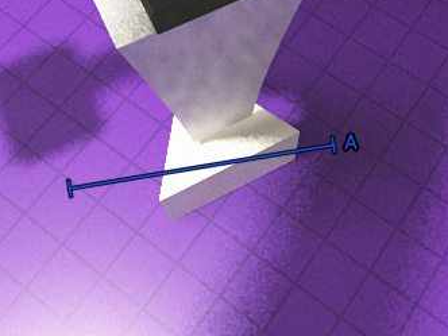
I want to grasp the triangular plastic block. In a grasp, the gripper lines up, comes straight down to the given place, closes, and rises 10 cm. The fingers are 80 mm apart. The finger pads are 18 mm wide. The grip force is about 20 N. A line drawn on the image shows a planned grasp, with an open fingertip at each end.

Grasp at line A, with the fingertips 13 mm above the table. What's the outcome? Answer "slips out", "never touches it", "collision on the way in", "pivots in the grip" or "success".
success
